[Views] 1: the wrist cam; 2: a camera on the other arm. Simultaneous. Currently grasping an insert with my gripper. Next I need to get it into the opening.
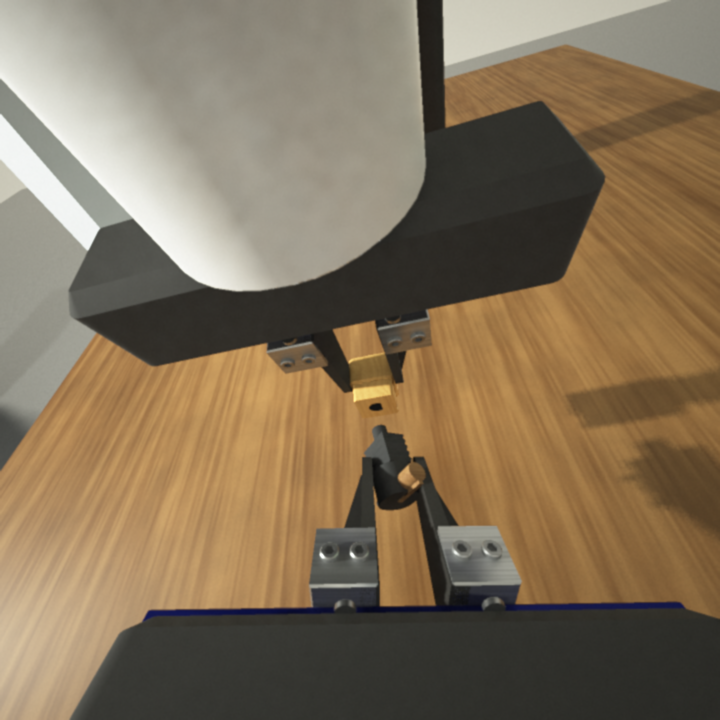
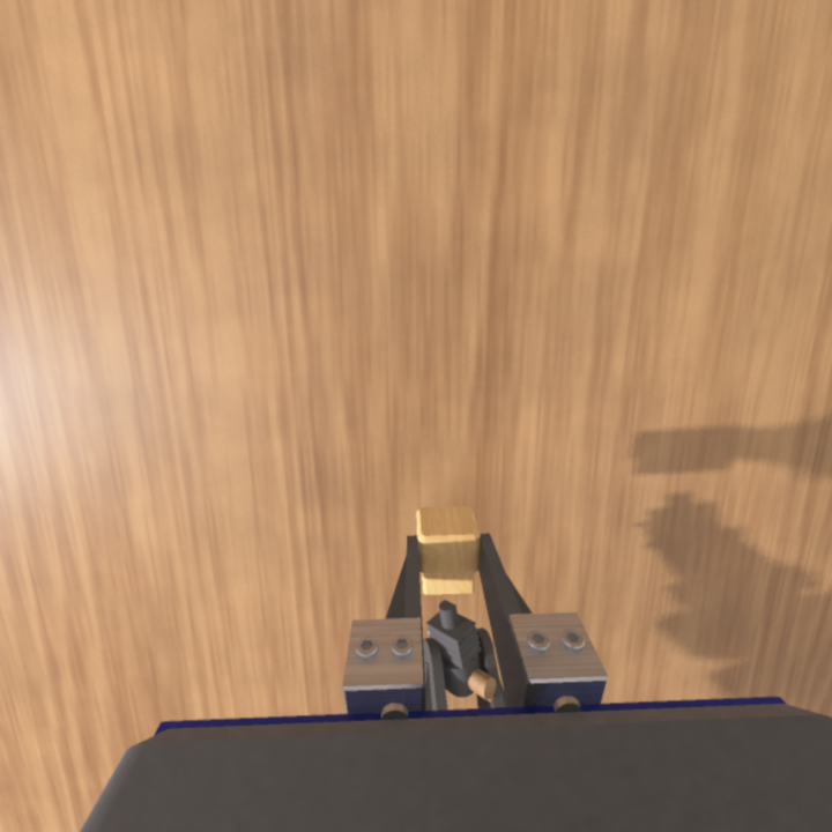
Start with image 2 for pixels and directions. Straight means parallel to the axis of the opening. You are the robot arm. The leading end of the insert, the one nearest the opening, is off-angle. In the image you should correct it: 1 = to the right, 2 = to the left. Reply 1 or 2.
1

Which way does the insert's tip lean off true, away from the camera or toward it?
Away

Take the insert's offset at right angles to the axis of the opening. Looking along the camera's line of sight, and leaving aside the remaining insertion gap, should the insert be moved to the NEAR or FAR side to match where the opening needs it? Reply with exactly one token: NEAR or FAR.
FAR
